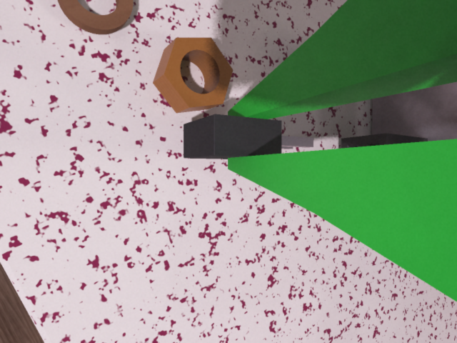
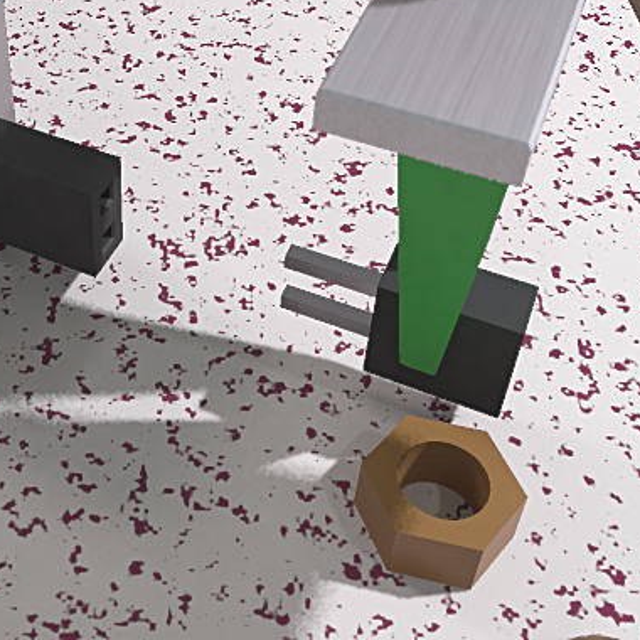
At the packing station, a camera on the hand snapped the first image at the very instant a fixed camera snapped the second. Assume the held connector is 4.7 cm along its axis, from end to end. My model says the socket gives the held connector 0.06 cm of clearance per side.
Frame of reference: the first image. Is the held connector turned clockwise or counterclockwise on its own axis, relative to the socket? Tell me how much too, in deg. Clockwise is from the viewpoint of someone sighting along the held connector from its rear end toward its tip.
0 deg

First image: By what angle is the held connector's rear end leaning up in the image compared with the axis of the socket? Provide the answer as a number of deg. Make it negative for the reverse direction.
-1

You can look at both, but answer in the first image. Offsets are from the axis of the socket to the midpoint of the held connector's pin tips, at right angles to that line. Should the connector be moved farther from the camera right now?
Yes
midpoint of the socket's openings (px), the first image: (362,149)
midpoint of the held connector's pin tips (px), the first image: (299,143)
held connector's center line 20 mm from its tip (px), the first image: (260,141)
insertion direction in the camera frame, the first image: [0.86, 0.02, 0.51]
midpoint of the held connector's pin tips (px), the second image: (285,275)
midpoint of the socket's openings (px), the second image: (107,218)
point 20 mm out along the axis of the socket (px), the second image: (190,247)
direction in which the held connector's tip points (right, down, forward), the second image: [-0.89, -0.27, 0.37]
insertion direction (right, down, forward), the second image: [-0.88, -0.28, 0.39]
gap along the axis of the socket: 41.5 mm
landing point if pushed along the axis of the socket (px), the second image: (107,213)
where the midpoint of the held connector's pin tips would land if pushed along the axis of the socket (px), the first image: (365,149)

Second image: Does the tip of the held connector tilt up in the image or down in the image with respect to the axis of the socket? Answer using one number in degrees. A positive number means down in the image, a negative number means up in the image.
1
